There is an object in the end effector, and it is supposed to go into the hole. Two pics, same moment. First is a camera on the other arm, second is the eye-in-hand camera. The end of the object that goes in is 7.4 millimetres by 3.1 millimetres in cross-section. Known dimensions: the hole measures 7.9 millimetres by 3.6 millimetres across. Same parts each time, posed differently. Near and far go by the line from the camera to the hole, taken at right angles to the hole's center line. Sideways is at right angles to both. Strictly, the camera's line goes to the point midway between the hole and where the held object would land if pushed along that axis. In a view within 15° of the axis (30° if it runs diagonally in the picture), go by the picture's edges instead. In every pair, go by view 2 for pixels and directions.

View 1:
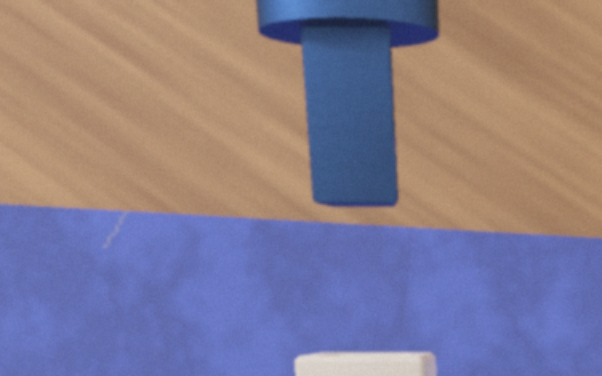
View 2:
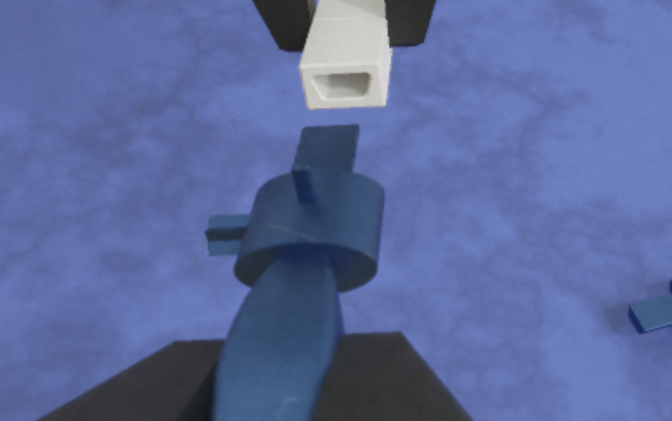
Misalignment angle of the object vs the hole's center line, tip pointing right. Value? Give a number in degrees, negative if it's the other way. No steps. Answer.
0
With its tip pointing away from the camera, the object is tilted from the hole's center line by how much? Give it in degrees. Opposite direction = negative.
0
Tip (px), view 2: x=333, y=135
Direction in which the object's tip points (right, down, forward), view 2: [-0.02, -0.69, 0.73]
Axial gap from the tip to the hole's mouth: 13 mm

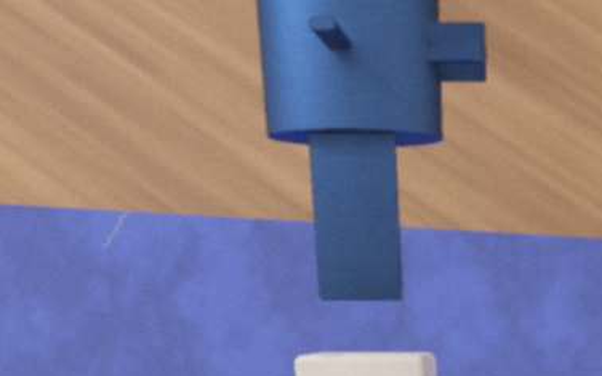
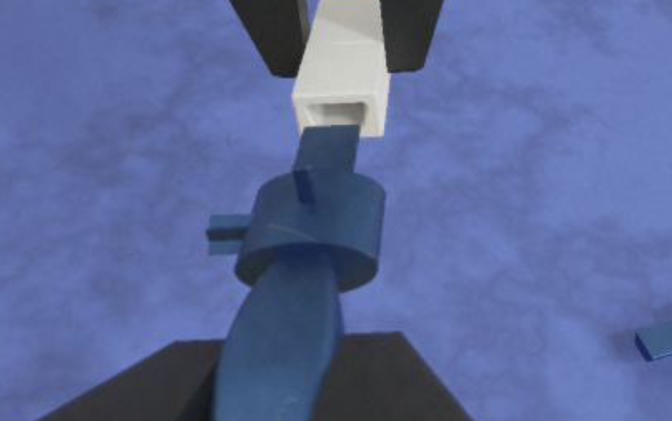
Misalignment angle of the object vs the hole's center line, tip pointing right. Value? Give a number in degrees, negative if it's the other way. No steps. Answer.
0
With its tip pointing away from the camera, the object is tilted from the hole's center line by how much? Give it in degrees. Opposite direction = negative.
0
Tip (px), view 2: x=333, y=135
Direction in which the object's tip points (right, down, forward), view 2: [-0.01, -0.69, 0.73]
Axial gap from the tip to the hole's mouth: 5 mm

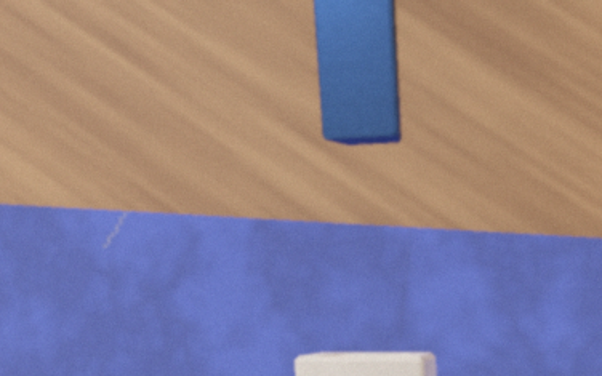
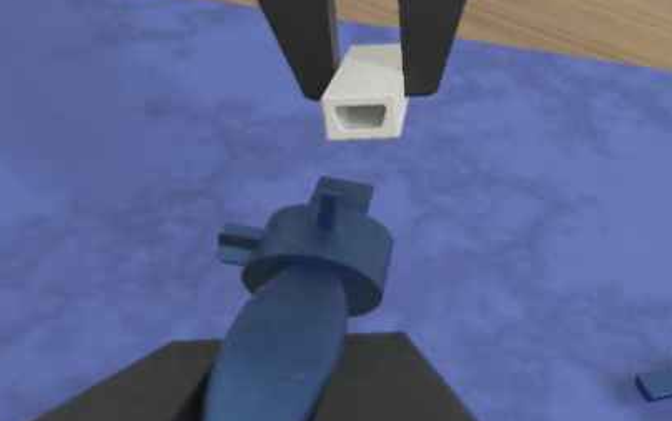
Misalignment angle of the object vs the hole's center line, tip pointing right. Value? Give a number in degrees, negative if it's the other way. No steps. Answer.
0
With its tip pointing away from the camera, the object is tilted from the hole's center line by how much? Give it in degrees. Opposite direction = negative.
0
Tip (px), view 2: x=346, y=190
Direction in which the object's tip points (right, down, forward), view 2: [0.01, -0.52, 0.86]
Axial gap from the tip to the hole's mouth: 19 mm

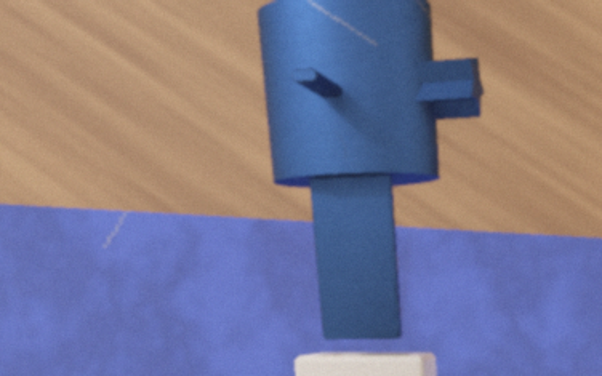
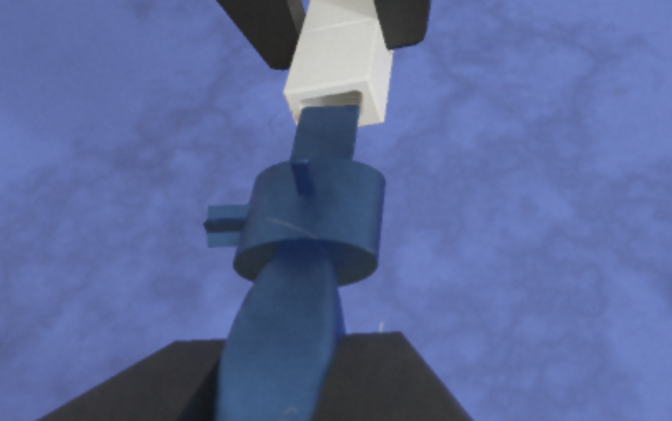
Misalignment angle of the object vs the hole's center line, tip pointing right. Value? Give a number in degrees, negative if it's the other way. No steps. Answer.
-1
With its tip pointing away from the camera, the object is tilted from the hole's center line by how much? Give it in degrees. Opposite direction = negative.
0
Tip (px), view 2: x=332, y=115
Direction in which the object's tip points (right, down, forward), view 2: [-0.01, -0.74, 0.67]
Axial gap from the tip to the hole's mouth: 1 mm
